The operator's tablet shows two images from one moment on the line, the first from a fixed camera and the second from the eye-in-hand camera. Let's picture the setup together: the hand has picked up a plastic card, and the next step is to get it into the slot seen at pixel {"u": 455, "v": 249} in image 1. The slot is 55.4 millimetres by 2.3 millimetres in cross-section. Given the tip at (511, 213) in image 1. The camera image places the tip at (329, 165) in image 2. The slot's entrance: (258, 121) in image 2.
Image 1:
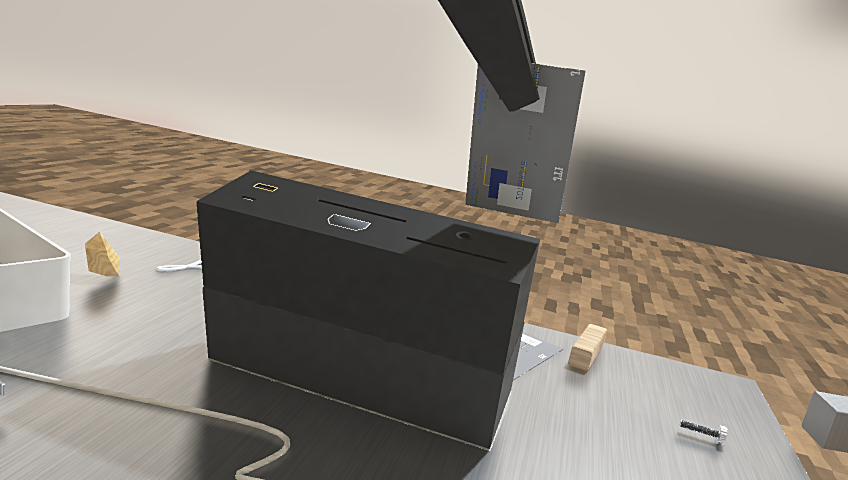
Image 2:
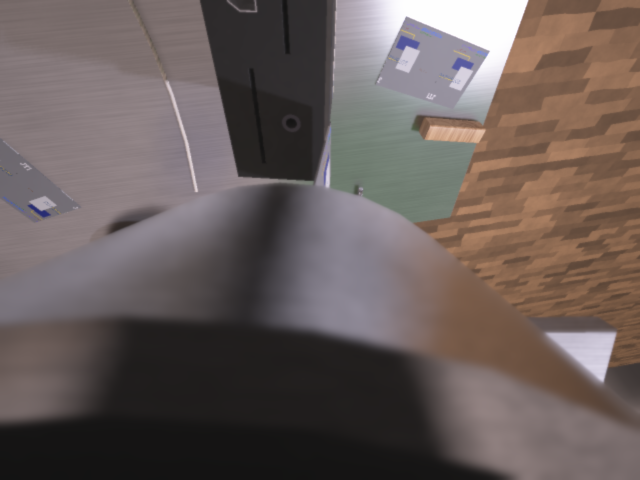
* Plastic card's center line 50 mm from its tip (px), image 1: (522, 130)
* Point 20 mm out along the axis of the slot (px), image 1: (459, 215)
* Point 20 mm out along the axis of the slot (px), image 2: (250, 142)
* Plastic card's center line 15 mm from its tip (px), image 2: (326, 182)
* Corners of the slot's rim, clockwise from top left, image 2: (248, 68), (253, 68), (265, 163), (262, 163)
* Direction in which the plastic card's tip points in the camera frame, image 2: [0.14, -0.74, 0.66]
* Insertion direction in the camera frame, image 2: [0.07, -0.76, 0.65]
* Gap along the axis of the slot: 9.2 mm
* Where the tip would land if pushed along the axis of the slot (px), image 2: (330, 156)
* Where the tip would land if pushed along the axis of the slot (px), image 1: (508, 228)

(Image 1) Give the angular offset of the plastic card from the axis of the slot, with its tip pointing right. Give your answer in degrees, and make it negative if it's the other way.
+2

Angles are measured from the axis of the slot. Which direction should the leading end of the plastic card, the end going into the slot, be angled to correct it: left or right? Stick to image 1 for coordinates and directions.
left

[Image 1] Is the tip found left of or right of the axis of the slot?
Right

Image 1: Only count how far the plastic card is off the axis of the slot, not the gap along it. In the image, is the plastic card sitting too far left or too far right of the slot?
Right

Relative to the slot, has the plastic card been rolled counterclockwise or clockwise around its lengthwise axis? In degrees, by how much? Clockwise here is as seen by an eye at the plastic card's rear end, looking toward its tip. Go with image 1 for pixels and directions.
Counterclockwise, 1°

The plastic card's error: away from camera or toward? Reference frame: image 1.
Away from the camera.

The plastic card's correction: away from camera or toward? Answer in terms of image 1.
Toward the camera.

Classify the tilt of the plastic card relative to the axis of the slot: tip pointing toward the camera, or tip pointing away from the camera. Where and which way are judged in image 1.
Away

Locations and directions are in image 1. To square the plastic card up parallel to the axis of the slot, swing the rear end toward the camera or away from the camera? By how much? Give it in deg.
Away, 4°
